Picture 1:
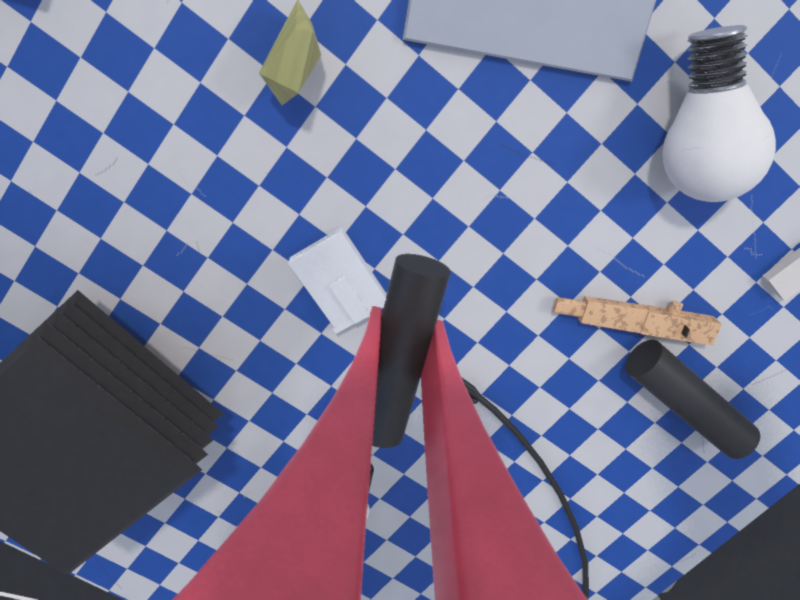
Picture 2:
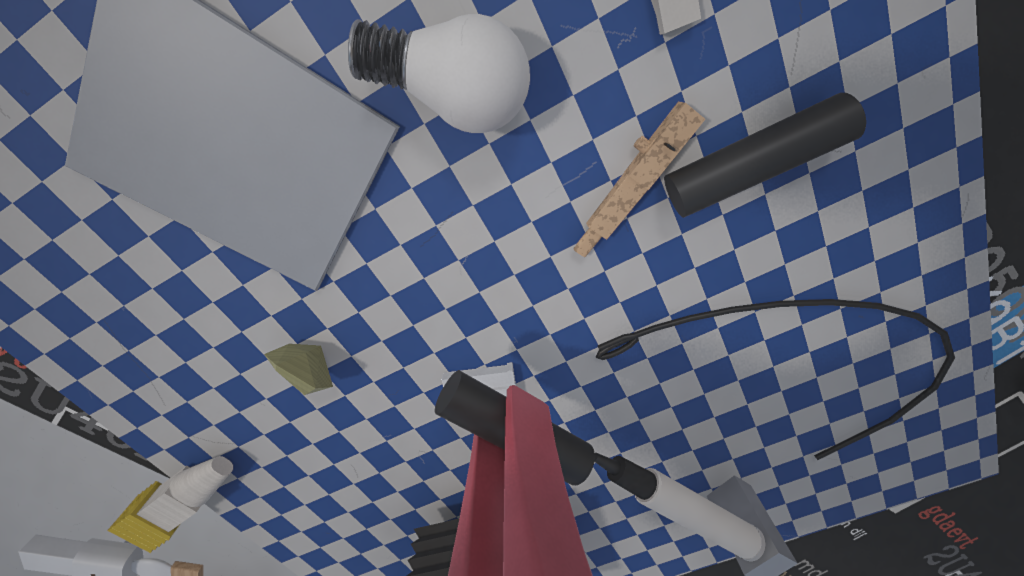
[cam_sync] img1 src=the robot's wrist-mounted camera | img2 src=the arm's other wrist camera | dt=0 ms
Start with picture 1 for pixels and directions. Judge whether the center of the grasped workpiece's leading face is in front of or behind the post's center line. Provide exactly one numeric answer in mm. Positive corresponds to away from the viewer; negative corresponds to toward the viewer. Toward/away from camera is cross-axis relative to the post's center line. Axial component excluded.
-9.1
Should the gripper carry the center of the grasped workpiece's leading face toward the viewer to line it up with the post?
No
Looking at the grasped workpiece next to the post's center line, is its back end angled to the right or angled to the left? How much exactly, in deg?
0°
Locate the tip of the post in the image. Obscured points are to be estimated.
(366, 440)
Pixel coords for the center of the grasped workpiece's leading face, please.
(378, 432)
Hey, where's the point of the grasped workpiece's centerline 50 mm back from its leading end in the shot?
(421, 271)
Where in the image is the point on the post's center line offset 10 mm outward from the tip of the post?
(373, 412)
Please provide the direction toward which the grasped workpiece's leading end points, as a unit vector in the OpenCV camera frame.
[-0.23, 0.89, 0.40]
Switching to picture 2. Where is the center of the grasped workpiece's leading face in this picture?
(580, 463)
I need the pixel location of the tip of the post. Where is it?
(594, 456)
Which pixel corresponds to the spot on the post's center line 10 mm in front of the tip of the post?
(573, 444)
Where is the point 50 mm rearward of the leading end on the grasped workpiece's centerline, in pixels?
(452, 394)
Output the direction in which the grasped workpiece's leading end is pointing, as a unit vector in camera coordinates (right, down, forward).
[0.80, 0.53, 0.28]
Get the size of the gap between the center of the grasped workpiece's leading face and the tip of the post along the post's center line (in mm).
10.0 mm
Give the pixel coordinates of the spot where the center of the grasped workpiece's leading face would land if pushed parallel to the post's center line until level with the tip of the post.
(603, 476)
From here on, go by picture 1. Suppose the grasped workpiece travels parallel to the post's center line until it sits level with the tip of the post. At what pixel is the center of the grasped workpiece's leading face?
(370, 460)
